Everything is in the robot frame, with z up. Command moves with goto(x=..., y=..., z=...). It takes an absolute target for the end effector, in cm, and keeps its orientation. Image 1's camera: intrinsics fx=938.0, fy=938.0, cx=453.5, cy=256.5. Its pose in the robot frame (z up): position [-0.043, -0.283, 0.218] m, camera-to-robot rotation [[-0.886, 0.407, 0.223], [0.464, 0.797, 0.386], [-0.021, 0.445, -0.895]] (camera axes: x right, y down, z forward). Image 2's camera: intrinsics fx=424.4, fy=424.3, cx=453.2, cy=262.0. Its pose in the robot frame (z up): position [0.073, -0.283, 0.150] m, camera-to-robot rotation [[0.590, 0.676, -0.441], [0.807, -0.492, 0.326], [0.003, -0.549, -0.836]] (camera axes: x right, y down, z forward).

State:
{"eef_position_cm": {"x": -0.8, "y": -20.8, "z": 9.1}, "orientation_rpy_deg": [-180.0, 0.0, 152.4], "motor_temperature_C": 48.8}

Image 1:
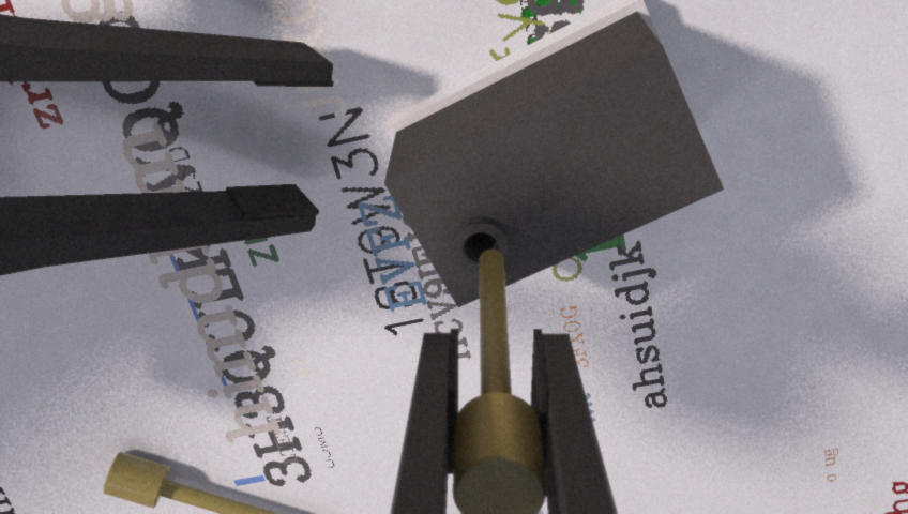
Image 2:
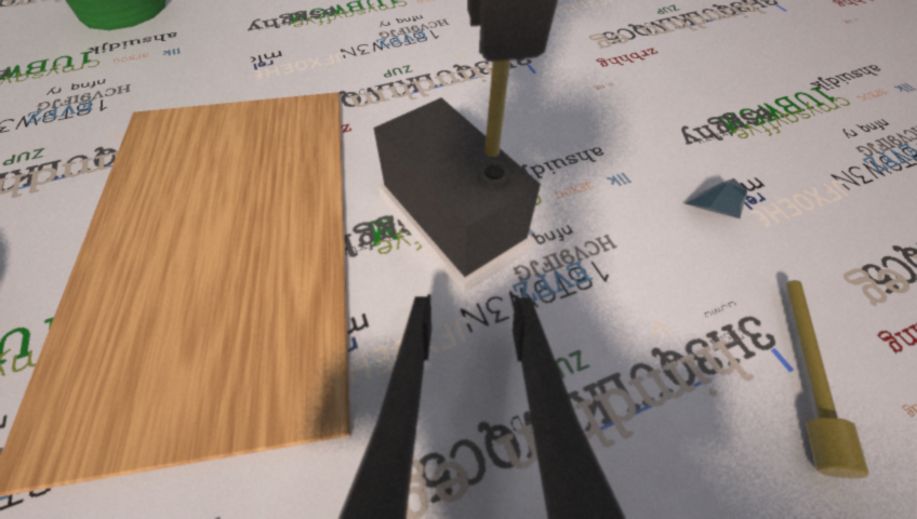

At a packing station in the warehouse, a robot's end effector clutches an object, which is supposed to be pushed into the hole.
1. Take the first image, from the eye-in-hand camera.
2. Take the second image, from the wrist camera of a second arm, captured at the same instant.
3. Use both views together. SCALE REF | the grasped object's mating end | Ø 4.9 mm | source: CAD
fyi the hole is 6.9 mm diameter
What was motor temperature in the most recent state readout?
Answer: 48.8 C
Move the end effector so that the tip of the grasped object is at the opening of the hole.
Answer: goto(x=-0.6, y=-20.8, z=8.4)
